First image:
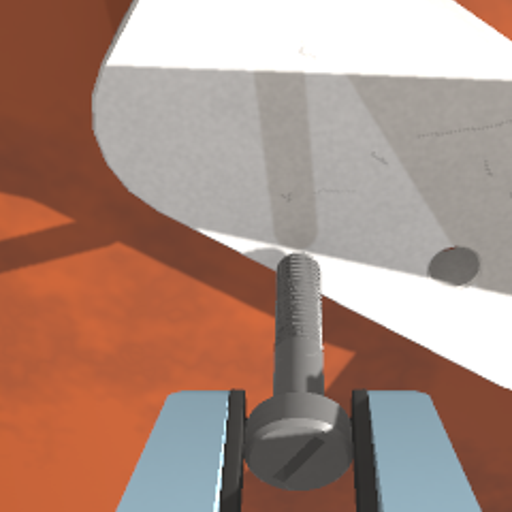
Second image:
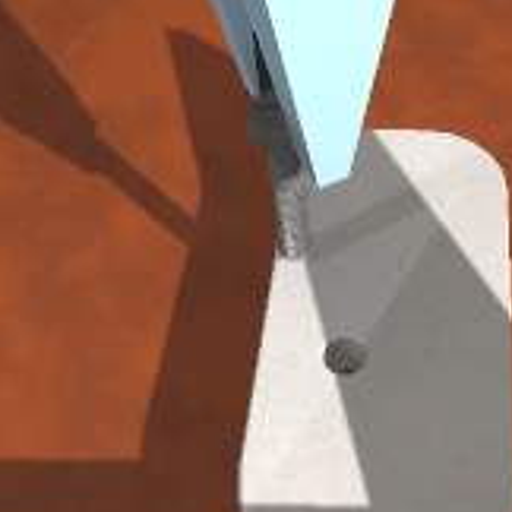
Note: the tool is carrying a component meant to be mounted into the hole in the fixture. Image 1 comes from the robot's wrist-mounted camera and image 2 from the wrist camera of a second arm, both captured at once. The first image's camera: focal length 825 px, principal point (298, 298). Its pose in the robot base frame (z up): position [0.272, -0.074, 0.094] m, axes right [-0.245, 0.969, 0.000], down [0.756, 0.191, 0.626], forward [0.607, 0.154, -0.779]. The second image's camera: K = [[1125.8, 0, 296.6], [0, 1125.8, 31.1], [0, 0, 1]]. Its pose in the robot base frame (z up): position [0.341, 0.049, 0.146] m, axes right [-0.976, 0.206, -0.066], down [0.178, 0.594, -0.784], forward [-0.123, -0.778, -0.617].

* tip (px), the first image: (298, 269)
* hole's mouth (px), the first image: (454, 269)
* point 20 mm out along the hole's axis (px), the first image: (485, 392)
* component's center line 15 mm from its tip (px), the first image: (298, 360)
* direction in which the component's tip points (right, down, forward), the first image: [0.00, -0.63, 0.78]
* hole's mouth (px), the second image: (344, 354)
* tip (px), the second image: (295, 248)
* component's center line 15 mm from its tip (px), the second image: (288, 176)
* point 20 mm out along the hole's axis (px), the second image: (337, 256)
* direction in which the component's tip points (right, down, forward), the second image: [0.07, 0.78, 0.62]
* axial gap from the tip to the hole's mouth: 2.3 mm
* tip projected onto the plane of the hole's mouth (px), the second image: (296, 258)
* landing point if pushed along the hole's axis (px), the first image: (298, 257)
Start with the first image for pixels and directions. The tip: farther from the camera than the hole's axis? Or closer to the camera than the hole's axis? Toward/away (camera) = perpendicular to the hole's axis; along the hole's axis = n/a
closer
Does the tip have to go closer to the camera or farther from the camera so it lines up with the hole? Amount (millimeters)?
4.6 mm farther
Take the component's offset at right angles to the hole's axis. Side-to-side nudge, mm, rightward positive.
17.6 mm
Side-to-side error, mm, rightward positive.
-17.6 mm
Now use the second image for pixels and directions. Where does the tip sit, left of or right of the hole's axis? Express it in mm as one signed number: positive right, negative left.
-5.5
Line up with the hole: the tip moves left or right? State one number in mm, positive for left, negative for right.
-5.5
